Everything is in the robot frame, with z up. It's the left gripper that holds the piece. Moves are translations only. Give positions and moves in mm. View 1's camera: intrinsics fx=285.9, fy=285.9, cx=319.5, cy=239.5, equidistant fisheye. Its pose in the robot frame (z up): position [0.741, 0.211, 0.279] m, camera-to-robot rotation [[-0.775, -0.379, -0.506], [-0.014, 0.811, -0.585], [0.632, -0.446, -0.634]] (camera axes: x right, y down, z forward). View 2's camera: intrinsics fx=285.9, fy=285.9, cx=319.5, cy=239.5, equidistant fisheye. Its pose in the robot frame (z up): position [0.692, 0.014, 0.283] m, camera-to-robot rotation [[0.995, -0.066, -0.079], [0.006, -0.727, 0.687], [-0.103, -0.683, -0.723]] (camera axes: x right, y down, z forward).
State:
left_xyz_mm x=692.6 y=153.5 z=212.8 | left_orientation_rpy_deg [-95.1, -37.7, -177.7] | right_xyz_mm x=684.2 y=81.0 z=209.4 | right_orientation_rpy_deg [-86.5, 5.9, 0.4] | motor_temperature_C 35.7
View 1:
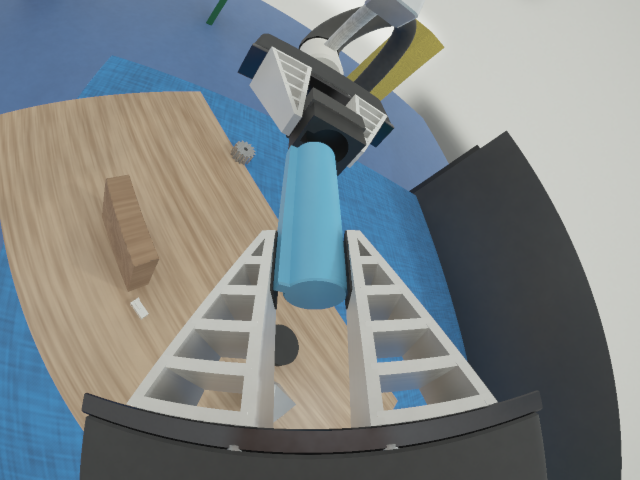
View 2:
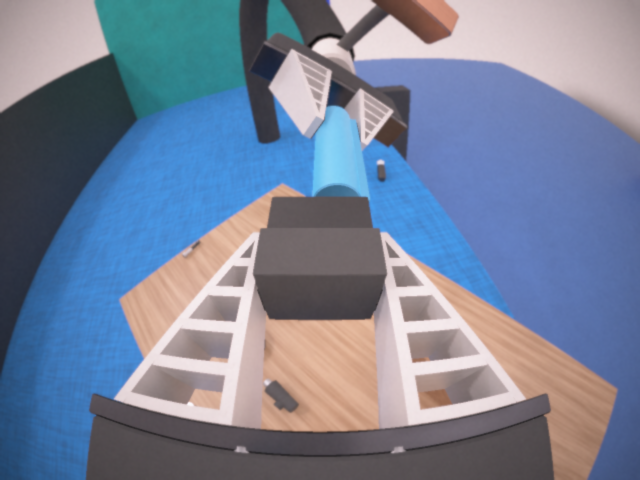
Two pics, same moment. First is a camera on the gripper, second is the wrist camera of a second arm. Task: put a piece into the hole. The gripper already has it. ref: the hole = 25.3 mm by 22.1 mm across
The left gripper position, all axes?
x=692.6 y=153.5 z=212.8
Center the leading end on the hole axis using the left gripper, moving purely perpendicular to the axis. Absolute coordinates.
x=686.0 y=153.3 z=215.6
